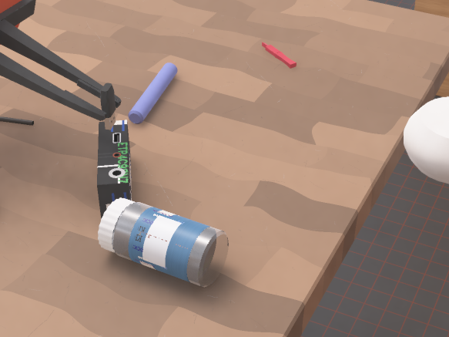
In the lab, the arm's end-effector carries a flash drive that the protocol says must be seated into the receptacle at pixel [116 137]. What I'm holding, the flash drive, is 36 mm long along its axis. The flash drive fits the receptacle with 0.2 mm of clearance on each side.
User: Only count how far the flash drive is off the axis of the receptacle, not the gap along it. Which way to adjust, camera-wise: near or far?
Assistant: Far.
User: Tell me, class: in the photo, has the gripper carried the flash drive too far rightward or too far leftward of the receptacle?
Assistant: It has carried it too far leftward.
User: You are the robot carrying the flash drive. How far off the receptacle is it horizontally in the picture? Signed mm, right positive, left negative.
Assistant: -4 mm
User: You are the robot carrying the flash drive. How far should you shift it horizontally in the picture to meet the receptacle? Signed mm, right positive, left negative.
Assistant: +4 mm
